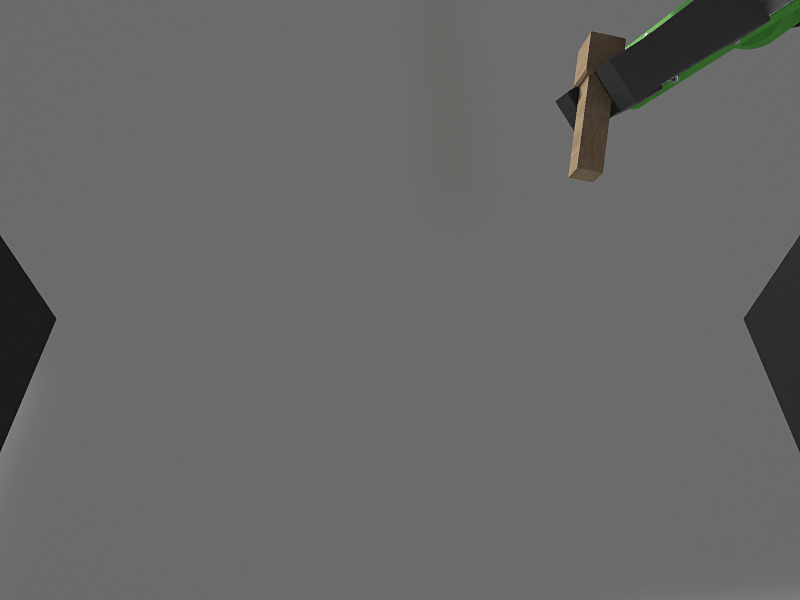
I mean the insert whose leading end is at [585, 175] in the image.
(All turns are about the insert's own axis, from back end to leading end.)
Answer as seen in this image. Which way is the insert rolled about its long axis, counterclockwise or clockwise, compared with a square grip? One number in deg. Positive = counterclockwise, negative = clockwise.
16
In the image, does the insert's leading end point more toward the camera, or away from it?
Toward
